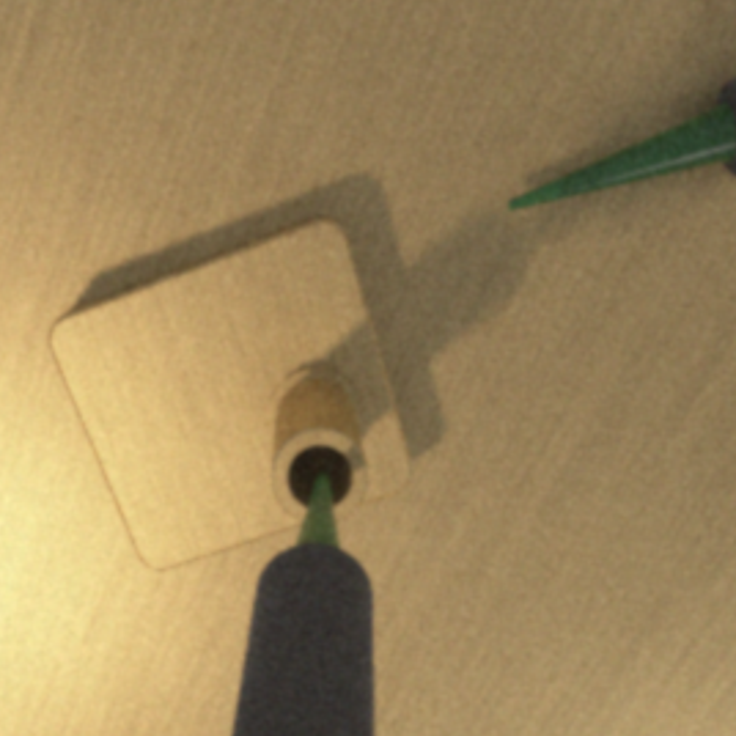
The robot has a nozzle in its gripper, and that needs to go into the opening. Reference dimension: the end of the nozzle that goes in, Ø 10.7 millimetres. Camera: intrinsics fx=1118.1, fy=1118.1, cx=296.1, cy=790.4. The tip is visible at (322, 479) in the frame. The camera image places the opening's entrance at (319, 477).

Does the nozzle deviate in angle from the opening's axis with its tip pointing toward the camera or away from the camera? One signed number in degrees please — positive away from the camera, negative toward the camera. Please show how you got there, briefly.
If it were straight, the nozzle would be seen about 15° from end-on
It's seen about 22° from end-on
Its back end leans 22 - 15 = 7° away from the camera, so its tip points toward the camera
Answer: -7

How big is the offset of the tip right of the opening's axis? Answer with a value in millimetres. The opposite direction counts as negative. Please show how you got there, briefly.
Tip at (322, 479), opening at (319, 477)
Gap along the axis ≈ 0.3 mm
Pushed straight in, it lands at (322, 479)
Its miss has a component of 2.8 px right
Scale that way ≈ 5.35 px/mm
Offset = 2.8 / 5.35 = 0.5 mm
Answer: +0.5

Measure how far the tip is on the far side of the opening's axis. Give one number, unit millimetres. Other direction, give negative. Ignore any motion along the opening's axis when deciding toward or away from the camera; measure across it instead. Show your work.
Tip at (322, 479), opening at (319, 477)
Gap along the axis ≈ 0.3 mm
Pushed straight in, it lands at (322, 479)
Its miss has a component of 1.7 px away from the camera
Scale that way ≈ 5.35 px/mm
Offset = 1.7 / 5.35 = 0.3 mm
Answer: +0.3

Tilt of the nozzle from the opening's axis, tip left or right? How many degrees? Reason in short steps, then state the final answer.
Tip at (322, 479)
50 mm back along its center line: (313, 606)
If it were straight, that would be at (329, 570)
The difference has a component of 18.8 px left
At about 6.67 px/mm, that's 18.8 / 6.67 = 2.8 mm
Its back end leans asin(2.8 / 50) = 3° that way, so its tip points right
Answer: Right, 3 degrees
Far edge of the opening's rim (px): (322, 510)
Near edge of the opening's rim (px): (317, 444)
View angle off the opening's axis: 15 degrees
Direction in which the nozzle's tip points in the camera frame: [0.05, -0.60, 0.80]
